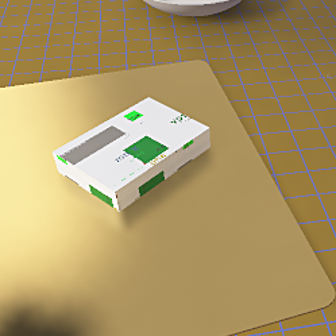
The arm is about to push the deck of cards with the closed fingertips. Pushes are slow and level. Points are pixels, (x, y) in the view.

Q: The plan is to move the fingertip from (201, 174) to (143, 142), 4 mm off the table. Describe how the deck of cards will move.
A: It slides, and turns counterclockwise by about 40° (seen from above).
